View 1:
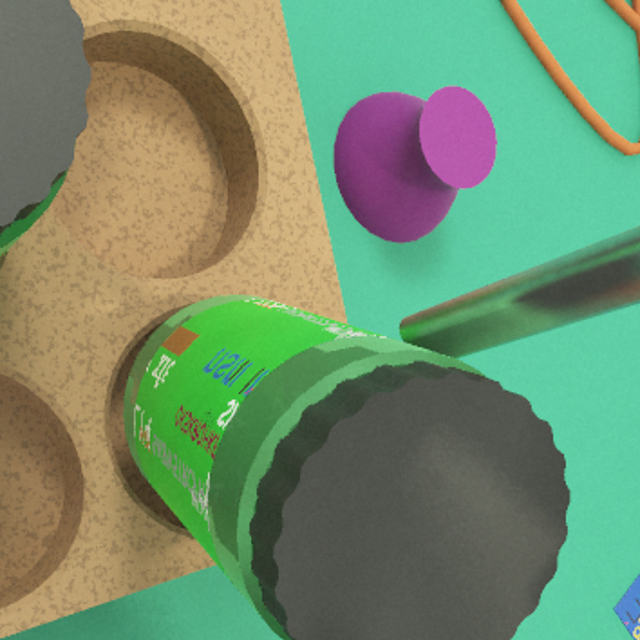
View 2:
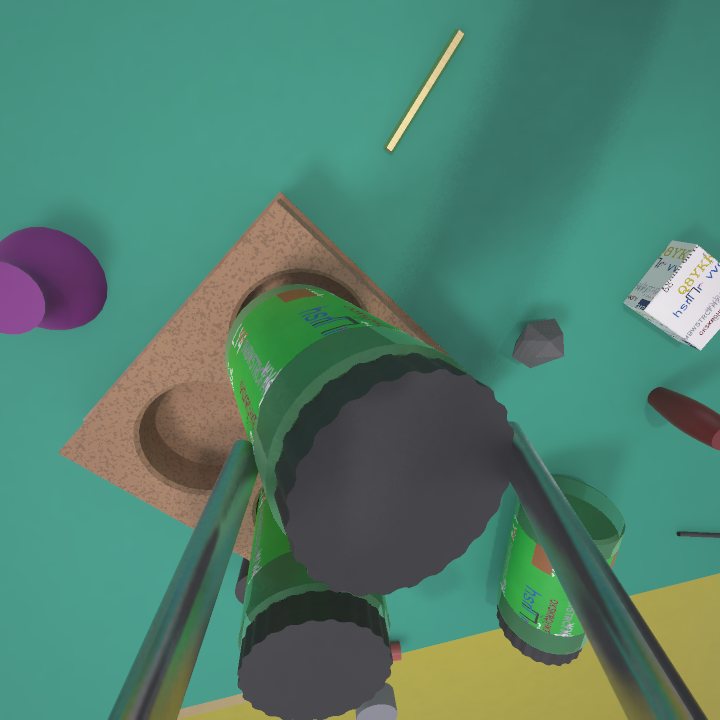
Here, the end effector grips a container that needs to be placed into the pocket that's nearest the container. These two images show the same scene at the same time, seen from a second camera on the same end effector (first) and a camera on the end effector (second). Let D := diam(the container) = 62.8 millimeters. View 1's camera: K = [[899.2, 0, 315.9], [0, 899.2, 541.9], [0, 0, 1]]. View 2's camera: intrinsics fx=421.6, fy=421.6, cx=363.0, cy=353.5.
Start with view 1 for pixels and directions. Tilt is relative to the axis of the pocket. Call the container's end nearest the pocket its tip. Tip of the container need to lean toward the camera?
Yes
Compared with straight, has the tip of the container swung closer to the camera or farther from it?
farther
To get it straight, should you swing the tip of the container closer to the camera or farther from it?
closer
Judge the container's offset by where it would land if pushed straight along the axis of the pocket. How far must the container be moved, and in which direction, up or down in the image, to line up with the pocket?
3.6 mm down
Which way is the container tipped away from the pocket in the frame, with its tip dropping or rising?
rising
